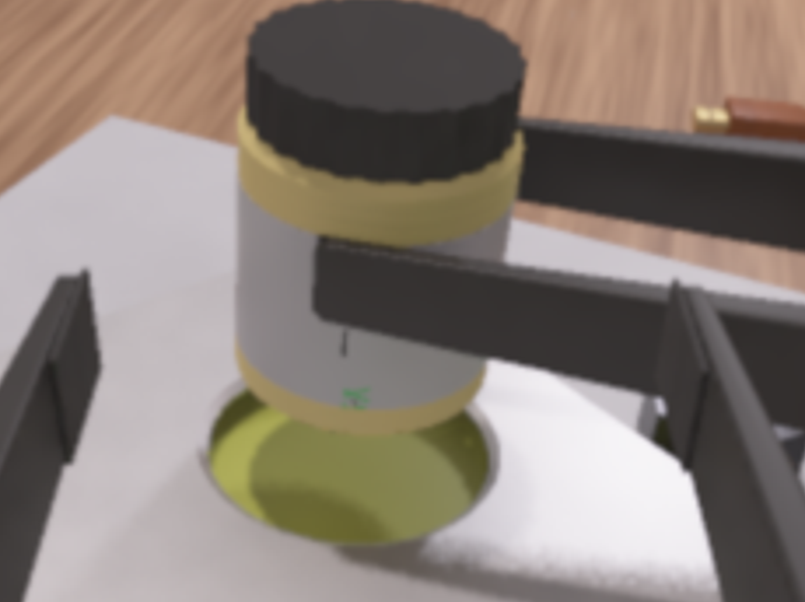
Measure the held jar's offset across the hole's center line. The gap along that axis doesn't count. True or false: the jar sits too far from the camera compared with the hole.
True
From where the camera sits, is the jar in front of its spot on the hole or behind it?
behind
